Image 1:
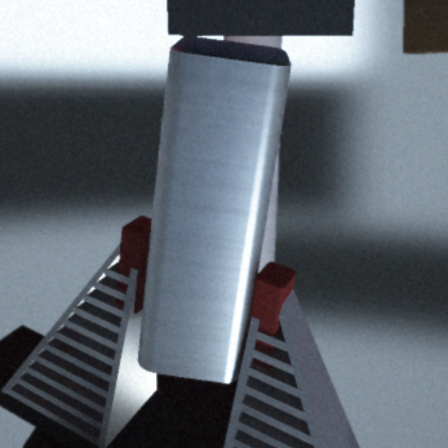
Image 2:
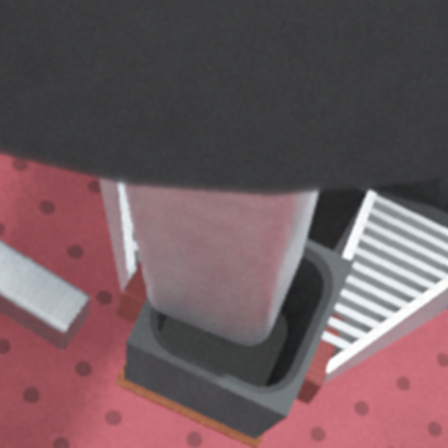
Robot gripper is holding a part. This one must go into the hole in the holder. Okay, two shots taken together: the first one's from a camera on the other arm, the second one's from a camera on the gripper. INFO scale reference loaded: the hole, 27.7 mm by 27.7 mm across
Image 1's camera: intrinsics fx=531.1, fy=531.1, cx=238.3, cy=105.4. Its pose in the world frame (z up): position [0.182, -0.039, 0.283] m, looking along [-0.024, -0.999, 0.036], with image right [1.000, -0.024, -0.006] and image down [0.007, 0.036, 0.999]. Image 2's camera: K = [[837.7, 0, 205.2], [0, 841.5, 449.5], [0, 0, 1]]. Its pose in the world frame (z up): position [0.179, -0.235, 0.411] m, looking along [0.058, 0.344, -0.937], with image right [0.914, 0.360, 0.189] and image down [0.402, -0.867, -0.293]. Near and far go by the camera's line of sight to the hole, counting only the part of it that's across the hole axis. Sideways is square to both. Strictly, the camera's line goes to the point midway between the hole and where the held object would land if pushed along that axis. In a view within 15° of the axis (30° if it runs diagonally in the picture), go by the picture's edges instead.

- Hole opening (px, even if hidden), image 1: (258, 26)
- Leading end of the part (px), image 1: (232, 48)
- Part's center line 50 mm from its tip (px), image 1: (204, 260)
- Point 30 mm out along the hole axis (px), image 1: (256, 159)
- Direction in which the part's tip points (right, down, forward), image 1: [0.13, -0.96, -0.24]
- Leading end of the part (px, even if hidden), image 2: (225, 271)
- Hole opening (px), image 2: (242, 301)
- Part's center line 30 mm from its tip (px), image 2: (228, 197)
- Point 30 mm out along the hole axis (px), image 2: (272, 247)
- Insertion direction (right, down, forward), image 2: [-0.11, 0.10, 0.99]
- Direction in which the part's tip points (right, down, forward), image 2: [0.01, 0.16, 0.99]
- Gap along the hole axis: 4.3 mm
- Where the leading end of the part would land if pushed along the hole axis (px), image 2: (222, 278)
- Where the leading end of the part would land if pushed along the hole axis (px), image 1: (232, 27)
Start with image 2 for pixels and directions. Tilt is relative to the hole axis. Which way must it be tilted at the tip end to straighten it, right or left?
left
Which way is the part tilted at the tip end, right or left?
Right
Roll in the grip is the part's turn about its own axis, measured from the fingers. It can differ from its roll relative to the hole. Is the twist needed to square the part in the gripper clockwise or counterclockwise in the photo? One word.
counterclockwise
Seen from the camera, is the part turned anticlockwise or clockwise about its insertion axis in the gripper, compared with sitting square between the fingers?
Clockwise
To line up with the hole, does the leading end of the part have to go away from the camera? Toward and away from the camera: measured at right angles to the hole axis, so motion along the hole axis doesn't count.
No
